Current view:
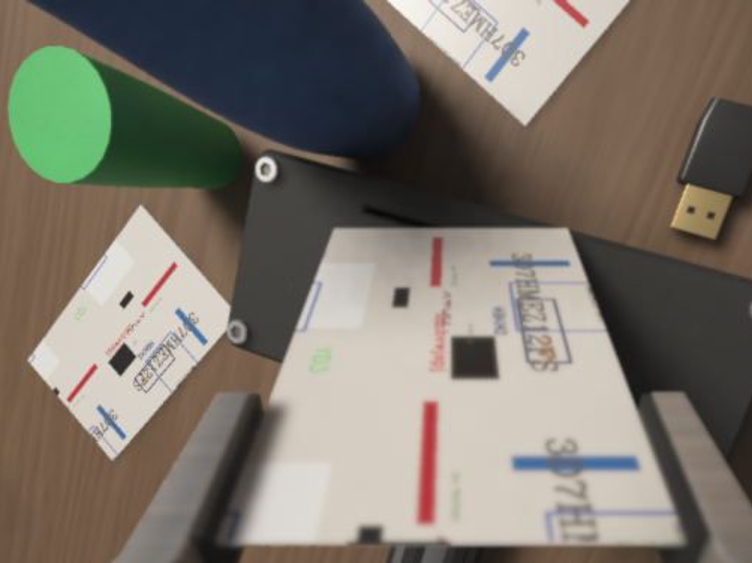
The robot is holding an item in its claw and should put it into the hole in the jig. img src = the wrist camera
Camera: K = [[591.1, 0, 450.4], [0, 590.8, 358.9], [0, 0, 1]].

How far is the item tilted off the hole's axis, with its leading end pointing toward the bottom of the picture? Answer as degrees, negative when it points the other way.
-27

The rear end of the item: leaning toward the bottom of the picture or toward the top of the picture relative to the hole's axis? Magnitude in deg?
27° down

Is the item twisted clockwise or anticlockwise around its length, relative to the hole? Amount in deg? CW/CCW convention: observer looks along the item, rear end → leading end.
12° anticlockwise

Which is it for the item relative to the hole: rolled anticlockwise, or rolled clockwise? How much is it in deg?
12° anticlockwise

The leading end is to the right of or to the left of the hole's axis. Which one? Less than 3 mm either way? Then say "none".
none

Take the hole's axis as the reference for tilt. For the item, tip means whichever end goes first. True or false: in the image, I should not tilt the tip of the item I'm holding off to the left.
True

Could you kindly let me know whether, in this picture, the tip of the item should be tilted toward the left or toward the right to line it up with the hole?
The tip should be tilted toward the right.

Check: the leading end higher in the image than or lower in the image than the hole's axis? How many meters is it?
0.0015 m higher

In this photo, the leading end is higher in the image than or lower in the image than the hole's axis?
higher

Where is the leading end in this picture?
(450, 229)

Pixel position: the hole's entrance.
(463, 237)

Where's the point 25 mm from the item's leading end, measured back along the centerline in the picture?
(450, 283)

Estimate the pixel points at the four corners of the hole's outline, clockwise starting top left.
(367, 206), (568, 263), (566, 270), (366, 213)

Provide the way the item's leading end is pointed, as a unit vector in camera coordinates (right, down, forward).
[0.00, -0.60, 0.80]

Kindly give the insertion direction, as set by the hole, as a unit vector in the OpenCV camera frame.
[0.27, -0.17, 0.95]

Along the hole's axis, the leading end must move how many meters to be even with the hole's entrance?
Unclear when looking along the axis: about 0.0000 to 0.0130 m. A side view would help.

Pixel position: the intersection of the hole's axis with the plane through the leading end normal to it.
(453, 236)

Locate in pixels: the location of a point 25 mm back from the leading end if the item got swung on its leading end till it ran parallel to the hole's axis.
(415, 224)

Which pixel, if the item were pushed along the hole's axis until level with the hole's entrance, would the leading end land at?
(461, 231)

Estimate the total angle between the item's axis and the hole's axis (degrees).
31
